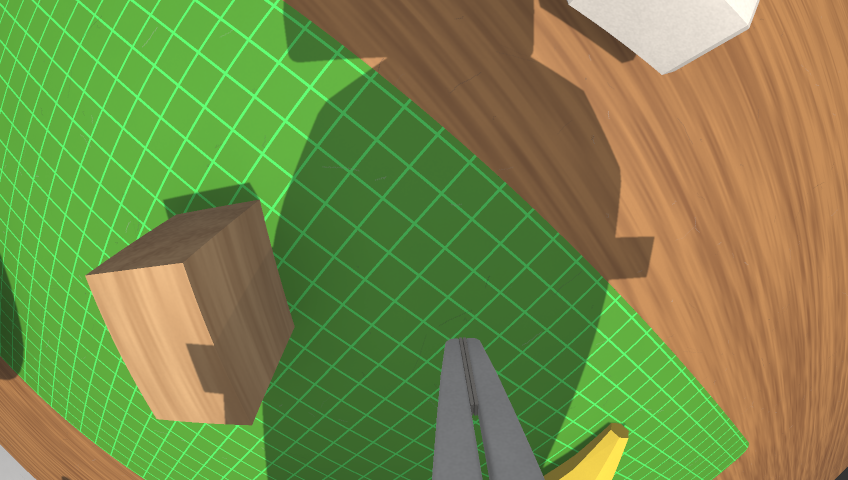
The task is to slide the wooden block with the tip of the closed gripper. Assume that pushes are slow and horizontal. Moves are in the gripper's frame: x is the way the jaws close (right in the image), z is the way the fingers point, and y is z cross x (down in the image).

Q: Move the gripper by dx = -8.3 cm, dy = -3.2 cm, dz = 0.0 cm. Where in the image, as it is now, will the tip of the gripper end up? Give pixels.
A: (170, 245)

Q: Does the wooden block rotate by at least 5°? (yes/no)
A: yes

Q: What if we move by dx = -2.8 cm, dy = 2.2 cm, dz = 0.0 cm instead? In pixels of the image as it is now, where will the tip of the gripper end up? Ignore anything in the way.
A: (372, 399)

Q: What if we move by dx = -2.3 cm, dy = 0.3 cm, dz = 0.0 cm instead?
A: (380, 353)

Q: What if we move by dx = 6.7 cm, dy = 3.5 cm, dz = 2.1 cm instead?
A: (614, 369)
